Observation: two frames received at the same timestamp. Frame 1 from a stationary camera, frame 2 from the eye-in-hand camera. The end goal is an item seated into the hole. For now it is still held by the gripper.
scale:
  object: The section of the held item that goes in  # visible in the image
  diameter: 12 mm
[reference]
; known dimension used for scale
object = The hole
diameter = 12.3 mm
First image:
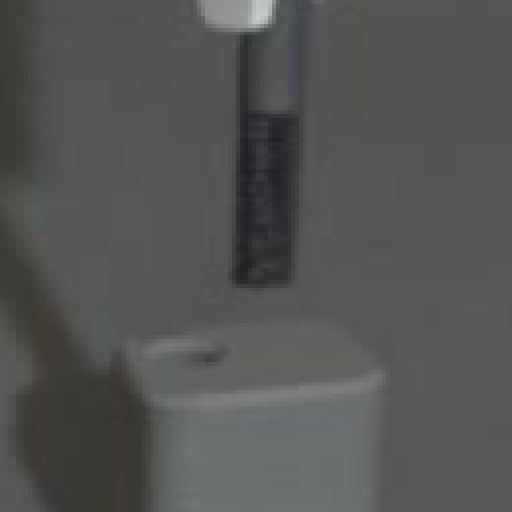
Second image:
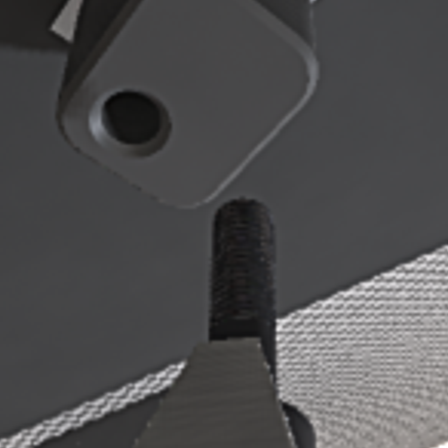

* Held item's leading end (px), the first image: (263, 281)
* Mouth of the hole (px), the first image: (186, 352)
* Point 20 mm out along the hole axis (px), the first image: (188, 249)
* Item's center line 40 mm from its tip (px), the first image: (273, 51)
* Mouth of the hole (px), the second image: (130, 124)
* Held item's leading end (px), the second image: (243, 221)
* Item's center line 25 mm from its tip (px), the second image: (242, 313)
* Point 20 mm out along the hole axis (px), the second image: (121, 186)
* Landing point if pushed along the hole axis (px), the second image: (243, 158)
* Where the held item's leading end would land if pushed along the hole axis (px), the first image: (258, 389)
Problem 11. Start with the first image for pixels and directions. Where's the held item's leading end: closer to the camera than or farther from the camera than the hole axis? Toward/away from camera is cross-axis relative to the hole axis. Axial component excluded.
Closer
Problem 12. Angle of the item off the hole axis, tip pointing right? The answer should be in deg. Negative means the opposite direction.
0
